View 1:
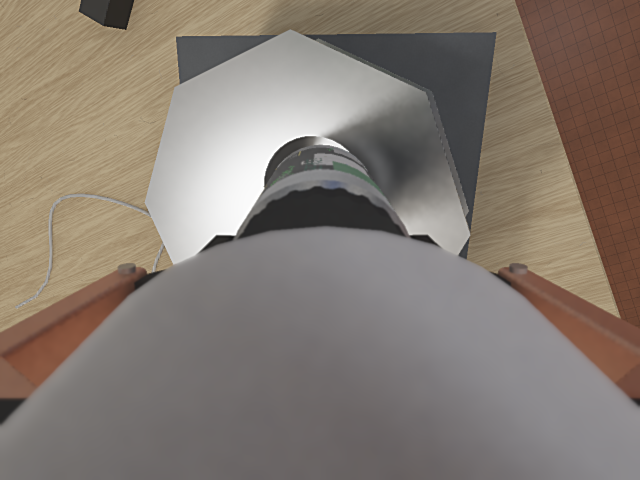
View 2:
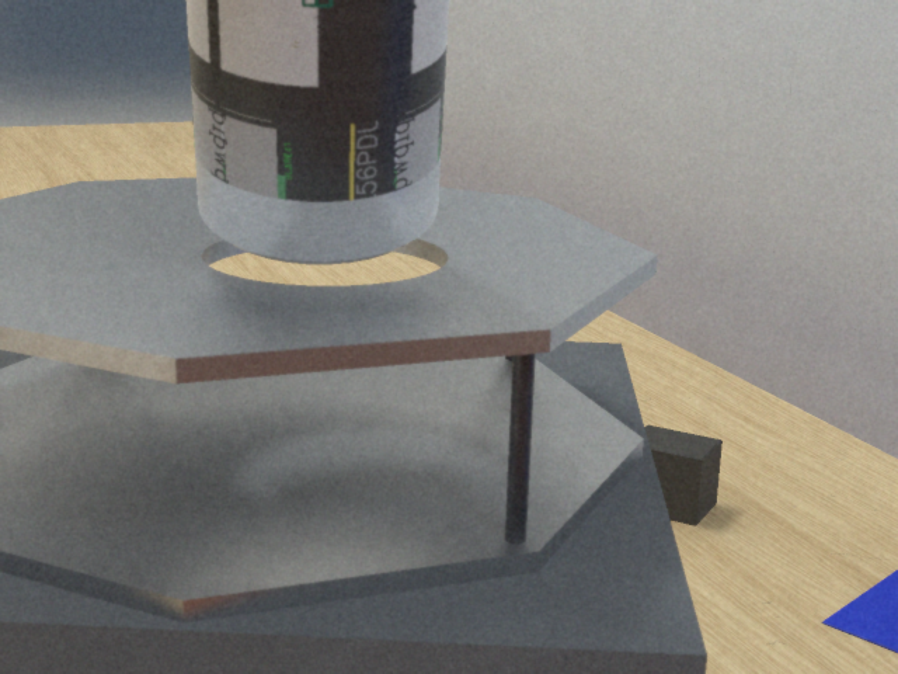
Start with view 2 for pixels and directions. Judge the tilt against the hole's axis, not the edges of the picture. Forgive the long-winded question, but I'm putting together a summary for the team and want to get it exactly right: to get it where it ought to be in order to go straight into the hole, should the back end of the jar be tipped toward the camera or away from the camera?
Away
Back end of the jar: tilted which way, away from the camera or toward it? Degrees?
Toward the camera, 17°
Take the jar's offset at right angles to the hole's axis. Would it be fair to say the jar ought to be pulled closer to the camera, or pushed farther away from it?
pushed
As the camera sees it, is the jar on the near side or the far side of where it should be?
the near side
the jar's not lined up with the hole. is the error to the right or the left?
to the left
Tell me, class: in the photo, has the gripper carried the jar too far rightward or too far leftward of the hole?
It has carried it too far leftward.
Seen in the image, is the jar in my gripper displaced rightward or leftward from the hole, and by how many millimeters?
Leftward, 1.8 mm
